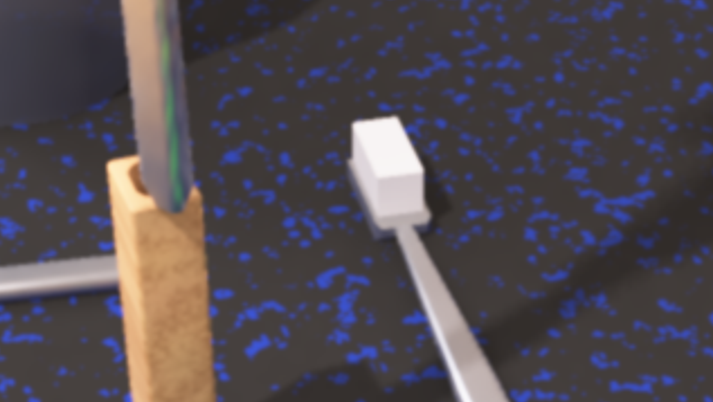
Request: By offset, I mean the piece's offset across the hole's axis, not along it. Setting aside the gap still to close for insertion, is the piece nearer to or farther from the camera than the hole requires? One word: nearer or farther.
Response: nearer

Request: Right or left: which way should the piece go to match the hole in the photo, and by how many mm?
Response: Left, 1.9 mm

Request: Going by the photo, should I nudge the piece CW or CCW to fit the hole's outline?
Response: Nudge it 32° CW.

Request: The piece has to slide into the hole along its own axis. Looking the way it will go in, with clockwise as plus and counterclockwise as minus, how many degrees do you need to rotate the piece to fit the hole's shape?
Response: +32°
